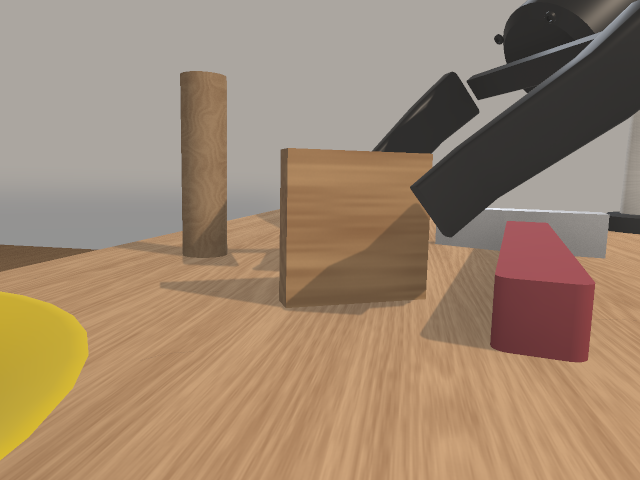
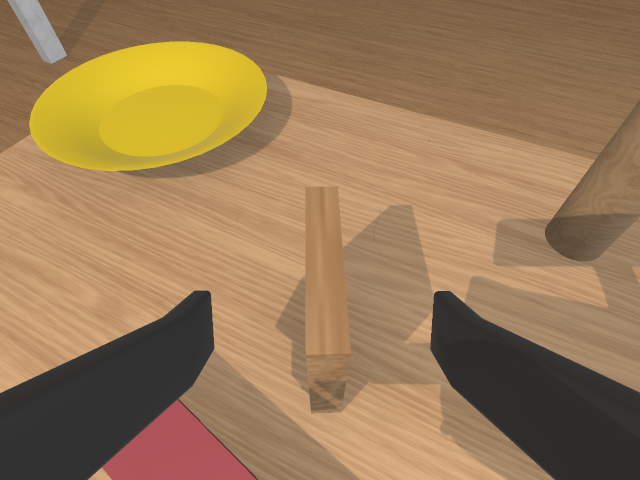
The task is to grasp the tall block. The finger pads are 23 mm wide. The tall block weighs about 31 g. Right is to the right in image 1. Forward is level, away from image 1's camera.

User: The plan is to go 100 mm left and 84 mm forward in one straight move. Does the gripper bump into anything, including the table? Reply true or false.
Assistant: true
